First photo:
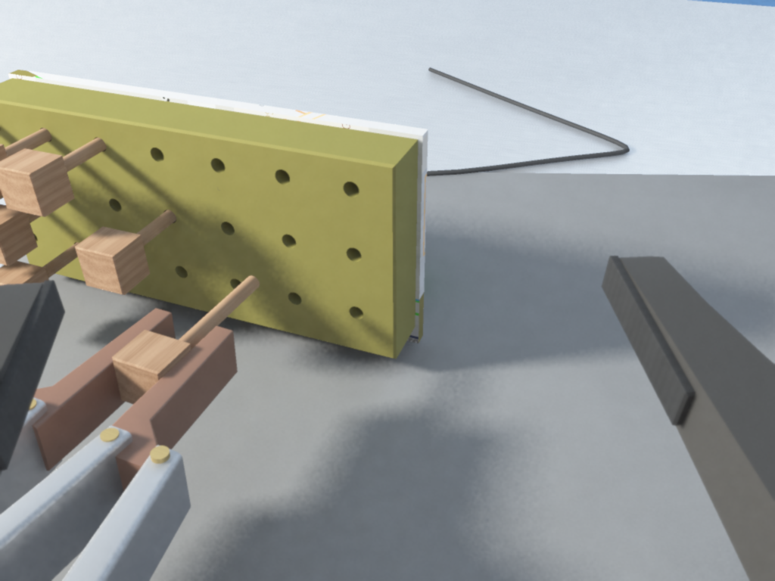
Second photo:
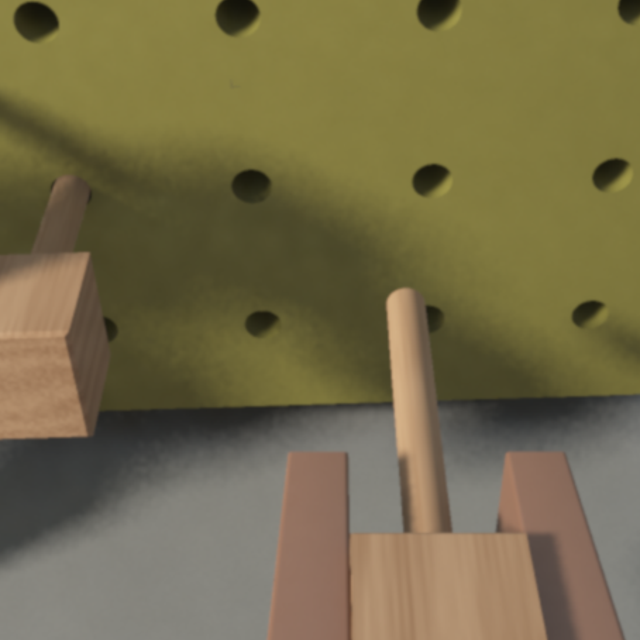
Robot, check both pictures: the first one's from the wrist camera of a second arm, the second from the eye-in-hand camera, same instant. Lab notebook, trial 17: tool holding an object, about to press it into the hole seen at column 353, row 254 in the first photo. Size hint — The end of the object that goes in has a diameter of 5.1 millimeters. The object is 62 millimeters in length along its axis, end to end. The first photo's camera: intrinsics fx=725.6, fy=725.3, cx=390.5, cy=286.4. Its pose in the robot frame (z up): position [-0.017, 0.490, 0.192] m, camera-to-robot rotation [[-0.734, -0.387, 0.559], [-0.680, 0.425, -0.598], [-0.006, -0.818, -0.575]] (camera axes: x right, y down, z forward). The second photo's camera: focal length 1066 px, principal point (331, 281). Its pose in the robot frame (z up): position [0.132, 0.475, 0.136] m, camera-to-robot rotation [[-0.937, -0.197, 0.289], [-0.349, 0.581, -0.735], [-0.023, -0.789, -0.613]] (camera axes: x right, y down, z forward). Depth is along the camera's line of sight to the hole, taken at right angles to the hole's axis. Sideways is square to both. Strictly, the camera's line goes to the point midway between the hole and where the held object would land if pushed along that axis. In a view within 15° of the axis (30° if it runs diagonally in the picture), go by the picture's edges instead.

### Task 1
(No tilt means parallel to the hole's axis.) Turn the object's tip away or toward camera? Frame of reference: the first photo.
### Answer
toward
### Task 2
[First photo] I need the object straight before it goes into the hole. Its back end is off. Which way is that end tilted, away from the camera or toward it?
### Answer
Toward the camera.
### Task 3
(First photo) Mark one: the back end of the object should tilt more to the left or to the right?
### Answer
right
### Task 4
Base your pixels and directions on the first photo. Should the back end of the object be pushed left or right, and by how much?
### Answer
Right, 2.5°
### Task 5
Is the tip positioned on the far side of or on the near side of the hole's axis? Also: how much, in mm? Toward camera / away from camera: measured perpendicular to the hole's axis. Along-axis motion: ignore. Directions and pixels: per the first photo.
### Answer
Far side, 25 mm
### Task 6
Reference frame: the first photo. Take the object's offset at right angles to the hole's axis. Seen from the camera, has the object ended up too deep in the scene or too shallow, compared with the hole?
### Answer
Too deep
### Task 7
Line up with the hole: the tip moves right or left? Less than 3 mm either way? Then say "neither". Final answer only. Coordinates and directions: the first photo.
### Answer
Right
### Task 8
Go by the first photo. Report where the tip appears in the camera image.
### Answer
(253, 282)
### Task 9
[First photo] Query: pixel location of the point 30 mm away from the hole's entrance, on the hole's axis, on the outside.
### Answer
(316, 301)
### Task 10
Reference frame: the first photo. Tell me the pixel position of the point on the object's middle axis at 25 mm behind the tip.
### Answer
(213, 319)
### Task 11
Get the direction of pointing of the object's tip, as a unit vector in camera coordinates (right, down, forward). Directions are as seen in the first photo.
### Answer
[0.38, -0.49, 0.78]
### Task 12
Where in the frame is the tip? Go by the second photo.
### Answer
(405, 303)
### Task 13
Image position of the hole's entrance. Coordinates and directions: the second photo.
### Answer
(612, 175)
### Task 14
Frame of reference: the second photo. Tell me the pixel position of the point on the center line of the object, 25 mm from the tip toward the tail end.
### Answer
(418, 432)
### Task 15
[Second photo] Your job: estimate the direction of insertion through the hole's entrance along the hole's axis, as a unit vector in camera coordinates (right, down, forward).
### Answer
[-0.02, -0.61, 0.79]
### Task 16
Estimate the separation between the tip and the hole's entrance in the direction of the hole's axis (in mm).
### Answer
19 mm
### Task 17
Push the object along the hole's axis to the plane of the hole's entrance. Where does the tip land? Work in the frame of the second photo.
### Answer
(396, 224)
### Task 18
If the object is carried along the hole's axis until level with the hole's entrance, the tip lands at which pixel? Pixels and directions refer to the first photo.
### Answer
(278, 255)
